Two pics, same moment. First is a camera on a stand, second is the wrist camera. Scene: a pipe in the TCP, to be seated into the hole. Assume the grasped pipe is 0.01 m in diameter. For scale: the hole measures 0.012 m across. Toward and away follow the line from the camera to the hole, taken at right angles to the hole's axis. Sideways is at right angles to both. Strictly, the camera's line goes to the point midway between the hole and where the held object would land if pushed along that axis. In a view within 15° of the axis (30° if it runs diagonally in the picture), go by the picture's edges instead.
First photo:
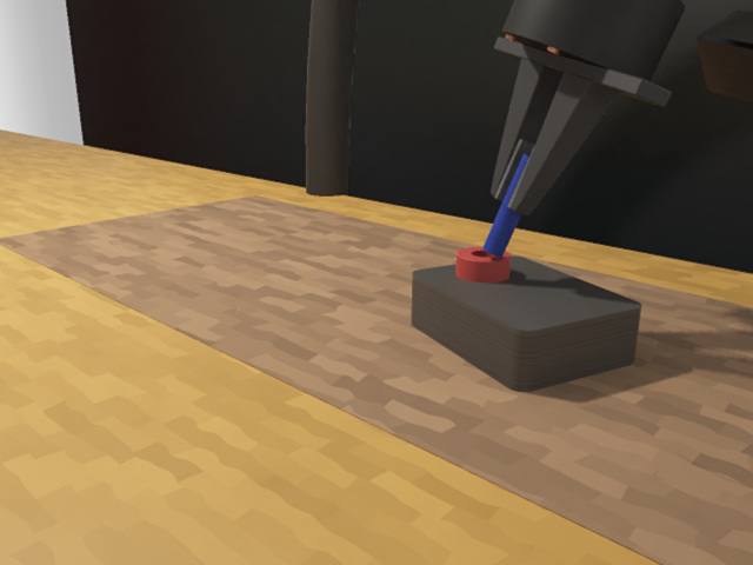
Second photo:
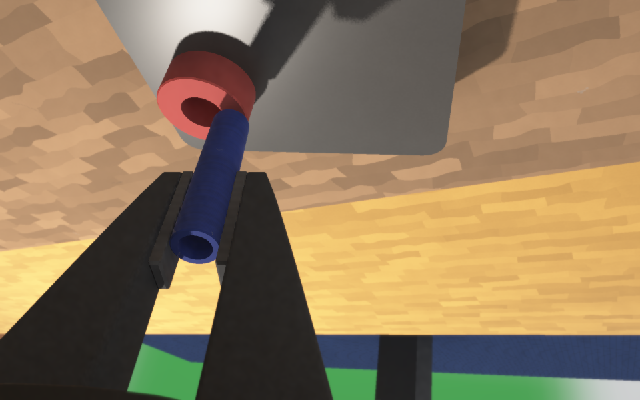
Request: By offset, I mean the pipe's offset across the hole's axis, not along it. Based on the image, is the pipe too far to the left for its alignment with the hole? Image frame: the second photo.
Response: No

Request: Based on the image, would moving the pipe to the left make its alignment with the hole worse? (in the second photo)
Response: No

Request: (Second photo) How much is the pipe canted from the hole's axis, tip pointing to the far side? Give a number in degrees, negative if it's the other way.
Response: +20

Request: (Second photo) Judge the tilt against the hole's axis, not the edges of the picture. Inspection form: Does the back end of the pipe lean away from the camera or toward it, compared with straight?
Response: The back end leans 20° toward the camera.
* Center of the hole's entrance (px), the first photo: (483, 253)
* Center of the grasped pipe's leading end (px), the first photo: (492, 252)
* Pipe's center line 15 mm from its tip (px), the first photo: (505, 222)
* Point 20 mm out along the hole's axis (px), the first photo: (485, 212)
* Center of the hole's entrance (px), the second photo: (202, 112)
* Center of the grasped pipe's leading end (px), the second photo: (231, 125)
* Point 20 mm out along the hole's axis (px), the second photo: (180, 170)
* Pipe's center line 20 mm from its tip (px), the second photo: (218, 168)
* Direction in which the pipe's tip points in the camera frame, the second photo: [0.00, -0.64, 0.76]
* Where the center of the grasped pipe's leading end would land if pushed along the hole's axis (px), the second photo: (233, 116)
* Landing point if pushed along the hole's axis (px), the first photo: (492, 258)
